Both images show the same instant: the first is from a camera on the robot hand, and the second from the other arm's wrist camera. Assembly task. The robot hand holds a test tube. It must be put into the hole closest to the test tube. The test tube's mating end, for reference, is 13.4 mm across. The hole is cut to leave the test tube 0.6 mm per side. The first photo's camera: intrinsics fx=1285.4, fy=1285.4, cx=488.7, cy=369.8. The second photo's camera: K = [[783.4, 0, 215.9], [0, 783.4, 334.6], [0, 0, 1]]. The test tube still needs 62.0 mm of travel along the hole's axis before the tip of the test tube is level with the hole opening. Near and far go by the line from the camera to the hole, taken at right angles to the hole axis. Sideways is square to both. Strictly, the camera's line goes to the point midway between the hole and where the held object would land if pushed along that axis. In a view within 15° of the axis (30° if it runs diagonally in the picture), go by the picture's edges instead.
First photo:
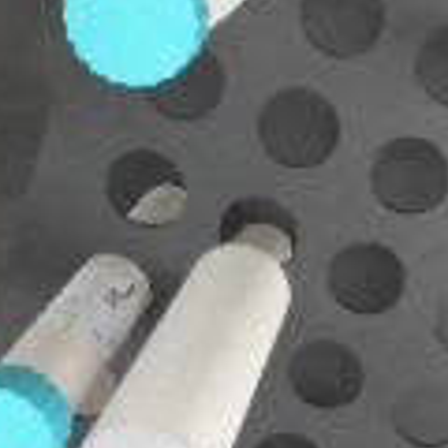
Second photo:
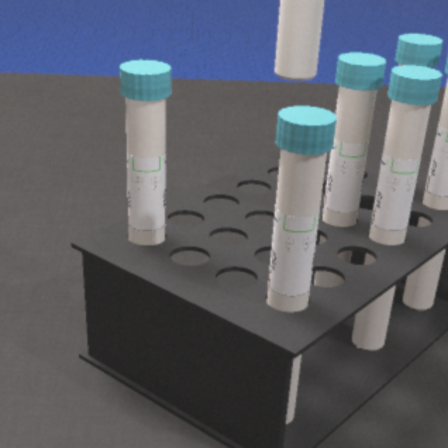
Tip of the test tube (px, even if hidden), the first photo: (240, 288)
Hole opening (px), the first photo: (298, 128)
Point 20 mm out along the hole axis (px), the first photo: (282, 157)
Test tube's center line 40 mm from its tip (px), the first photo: (175, 418)
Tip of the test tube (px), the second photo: (295, 75)
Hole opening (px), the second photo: (274, 255)
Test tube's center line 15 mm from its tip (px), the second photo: (299, 26)
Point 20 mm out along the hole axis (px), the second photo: (279, 204)
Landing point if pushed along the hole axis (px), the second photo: (278, 246)
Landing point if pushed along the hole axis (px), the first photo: (301, 168)

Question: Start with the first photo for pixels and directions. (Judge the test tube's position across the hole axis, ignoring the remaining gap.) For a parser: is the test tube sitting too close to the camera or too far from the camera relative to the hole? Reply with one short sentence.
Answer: It is too far from the camera.

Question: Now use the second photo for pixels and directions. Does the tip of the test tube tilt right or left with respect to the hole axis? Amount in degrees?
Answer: 0 degrees
